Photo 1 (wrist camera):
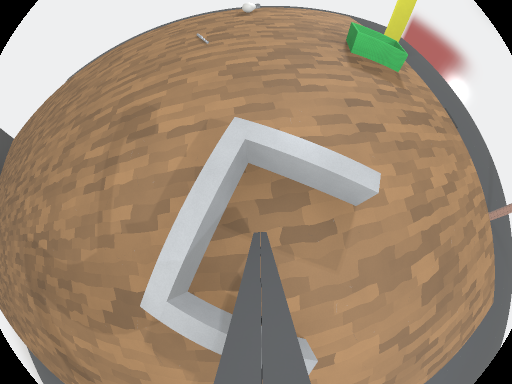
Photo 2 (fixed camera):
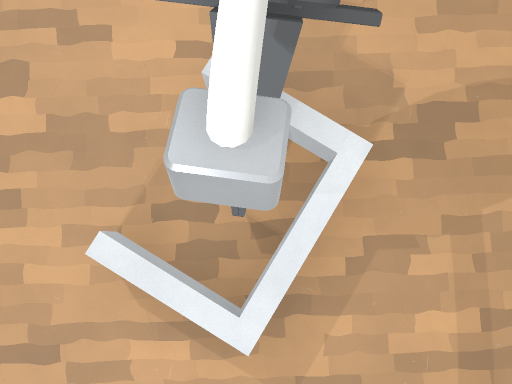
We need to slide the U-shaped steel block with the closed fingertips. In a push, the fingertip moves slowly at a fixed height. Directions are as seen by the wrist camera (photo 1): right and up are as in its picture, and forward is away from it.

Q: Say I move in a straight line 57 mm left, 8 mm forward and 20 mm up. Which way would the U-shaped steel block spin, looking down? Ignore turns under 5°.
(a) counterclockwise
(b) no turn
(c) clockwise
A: b

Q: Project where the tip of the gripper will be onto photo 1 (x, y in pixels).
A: (174, 203)

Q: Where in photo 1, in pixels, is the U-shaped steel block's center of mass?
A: (244, 237)

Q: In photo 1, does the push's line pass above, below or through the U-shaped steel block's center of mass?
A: Through it
